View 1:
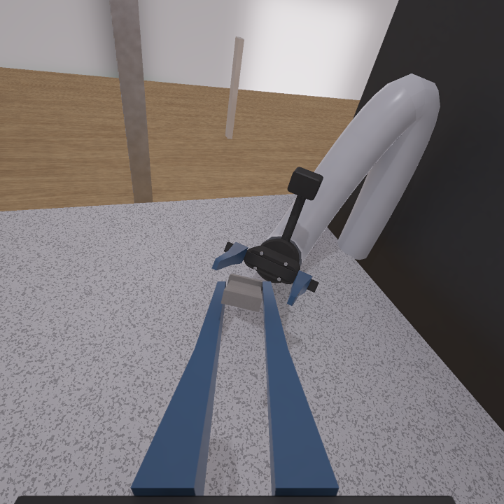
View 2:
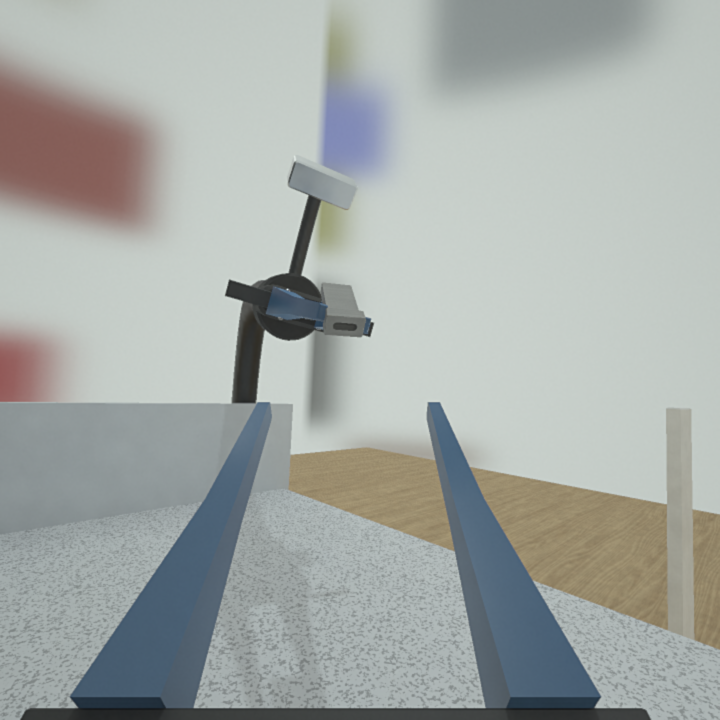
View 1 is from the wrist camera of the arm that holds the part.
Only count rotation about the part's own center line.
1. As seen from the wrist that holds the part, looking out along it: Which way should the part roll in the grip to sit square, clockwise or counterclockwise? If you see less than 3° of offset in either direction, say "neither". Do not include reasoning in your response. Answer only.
counterclockwise
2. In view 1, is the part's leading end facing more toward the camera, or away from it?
away
